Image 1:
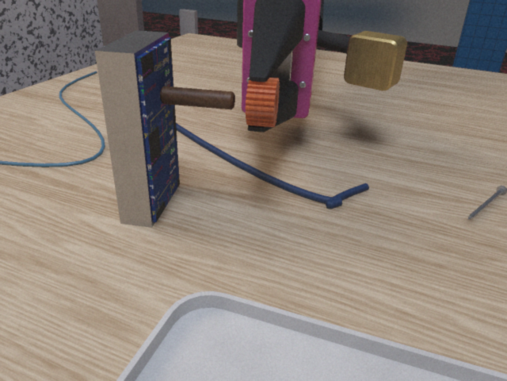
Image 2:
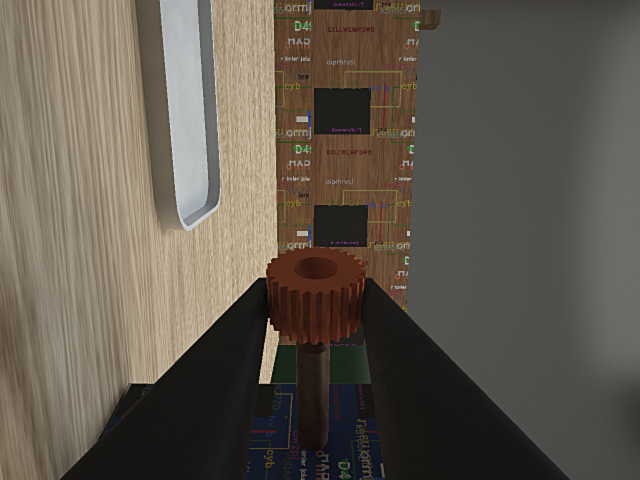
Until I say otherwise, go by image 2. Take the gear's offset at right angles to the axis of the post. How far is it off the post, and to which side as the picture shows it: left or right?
0.8 mm to the right
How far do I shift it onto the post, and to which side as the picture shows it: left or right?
0.8 mm to the left
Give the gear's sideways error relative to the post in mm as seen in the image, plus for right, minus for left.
+0.8 mm
